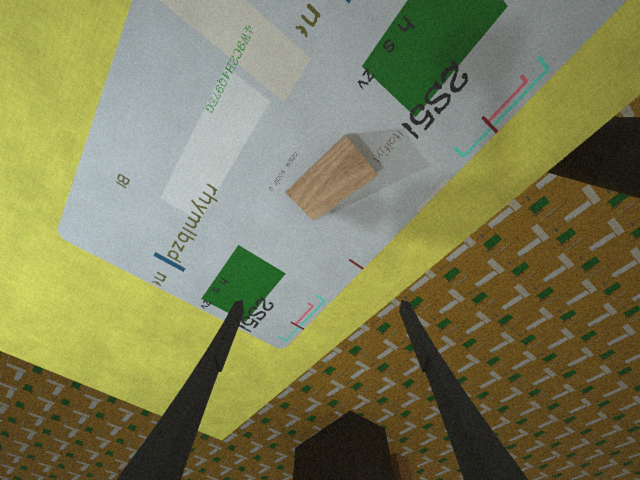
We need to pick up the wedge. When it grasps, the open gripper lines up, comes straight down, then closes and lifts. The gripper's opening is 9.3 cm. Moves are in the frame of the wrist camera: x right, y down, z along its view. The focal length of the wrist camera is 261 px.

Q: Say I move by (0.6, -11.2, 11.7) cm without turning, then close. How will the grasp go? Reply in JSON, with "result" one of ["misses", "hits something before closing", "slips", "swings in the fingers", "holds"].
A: {"result": "hits something before closing"}

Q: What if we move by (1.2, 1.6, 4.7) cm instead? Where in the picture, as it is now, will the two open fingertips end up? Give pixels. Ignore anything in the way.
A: (276, 311) and (396, 311)

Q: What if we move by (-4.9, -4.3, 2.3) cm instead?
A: (181, 233) and (317, 233)

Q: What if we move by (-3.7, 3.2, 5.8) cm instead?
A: (218, 326) and (332, 326)

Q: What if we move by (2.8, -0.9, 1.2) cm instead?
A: (292, 287) and (437, 287)

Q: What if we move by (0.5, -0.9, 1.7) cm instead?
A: (259, 285) and (399, 285)

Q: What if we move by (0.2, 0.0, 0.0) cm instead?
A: (247, 305) and (403, 305)

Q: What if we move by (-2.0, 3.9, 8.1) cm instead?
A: (247, 326) and (350, 326)

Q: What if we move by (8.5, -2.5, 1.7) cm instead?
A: (379, 261) and (520, 260)
